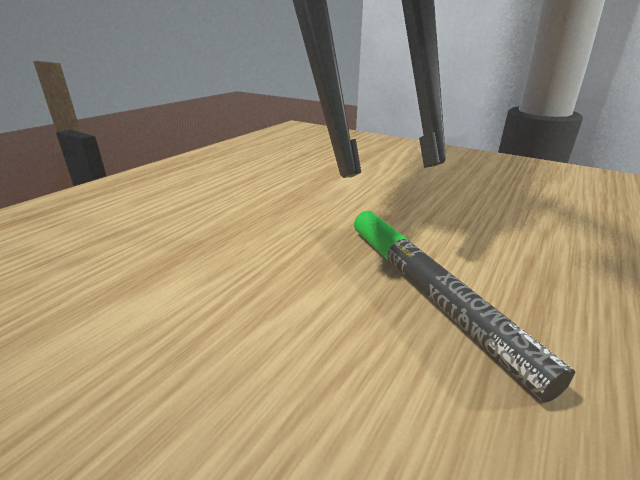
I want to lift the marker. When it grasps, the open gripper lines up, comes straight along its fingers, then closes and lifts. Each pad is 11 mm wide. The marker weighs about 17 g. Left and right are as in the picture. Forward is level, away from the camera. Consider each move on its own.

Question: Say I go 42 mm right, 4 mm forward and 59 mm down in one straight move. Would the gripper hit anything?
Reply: Yes.

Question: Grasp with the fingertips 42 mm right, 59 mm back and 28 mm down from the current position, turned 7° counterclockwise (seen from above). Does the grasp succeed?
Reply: No.

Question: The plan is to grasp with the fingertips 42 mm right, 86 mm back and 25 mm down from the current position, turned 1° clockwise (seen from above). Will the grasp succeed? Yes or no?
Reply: No

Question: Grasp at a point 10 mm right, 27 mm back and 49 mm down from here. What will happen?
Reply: It's held firmly, and lifts cleanly.

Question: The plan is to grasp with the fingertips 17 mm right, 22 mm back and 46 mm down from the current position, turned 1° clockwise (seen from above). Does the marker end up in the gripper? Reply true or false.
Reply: true

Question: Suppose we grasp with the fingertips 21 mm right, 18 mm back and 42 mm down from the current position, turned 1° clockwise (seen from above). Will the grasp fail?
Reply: Yes.

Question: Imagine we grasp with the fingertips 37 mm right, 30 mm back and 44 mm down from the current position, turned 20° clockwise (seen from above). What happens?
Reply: A finger hits the marker on the way in.

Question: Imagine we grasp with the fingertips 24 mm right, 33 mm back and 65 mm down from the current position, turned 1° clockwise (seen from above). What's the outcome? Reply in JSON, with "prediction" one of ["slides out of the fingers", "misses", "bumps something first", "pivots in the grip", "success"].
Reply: {"prediction": "bumps something first"}

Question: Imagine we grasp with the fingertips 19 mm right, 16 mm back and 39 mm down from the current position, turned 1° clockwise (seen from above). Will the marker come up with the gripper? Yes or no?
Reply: No
